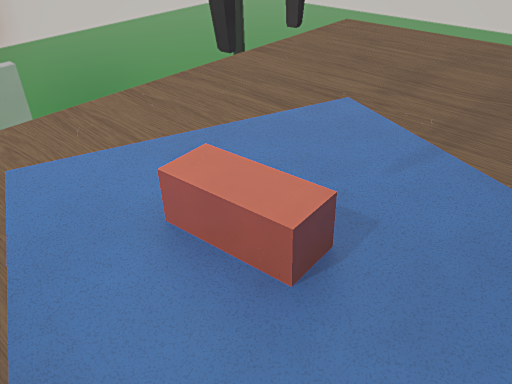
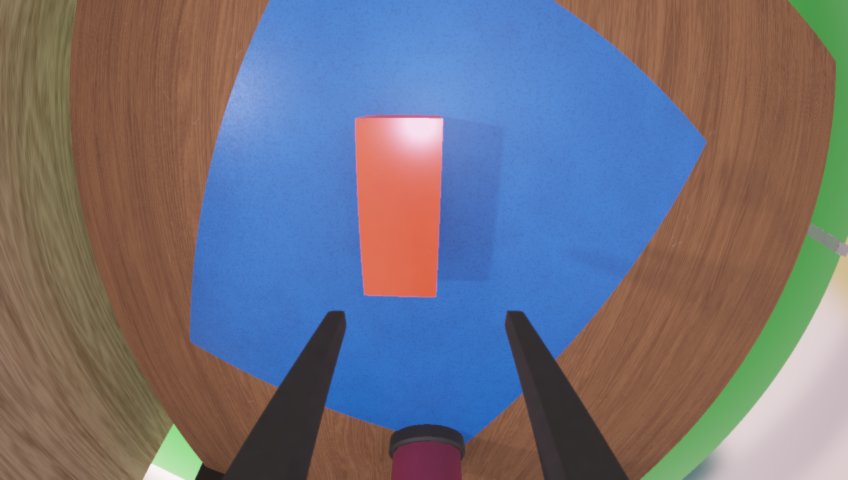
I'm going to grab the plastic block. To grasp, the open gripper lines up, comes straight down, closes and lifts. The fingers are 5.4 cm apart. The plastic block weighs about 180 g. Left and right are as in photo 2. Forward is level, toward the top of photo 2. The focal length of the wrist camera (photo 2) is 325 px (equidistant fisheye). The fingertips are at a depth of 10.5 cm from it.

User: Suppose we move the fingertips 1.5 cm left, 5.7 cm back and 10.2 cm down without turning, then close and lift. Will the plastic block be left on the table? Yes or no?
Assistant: Yes

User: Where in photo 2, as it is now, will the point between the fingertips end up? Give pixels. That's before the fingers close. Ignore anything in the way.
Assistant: (403, 293)

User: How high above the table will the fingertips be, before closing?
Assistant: 2.2 cm
